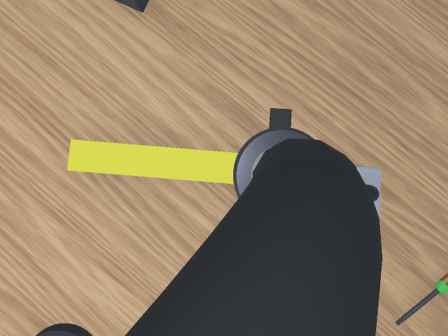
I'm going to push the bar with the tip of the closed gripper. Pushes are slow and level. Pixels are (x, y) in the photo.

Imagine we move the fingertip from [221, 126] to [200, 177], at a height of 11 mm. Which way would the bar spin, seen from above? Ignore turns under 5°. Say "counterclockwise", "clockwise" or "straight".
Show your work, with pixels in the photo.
In the photo, it goes mostly down.
The center of mass is at [162, 161].
The push's line passes right of the center of mass.
Pushing down, right of the center of mass, turns it clockwise.
Answer: clockwise
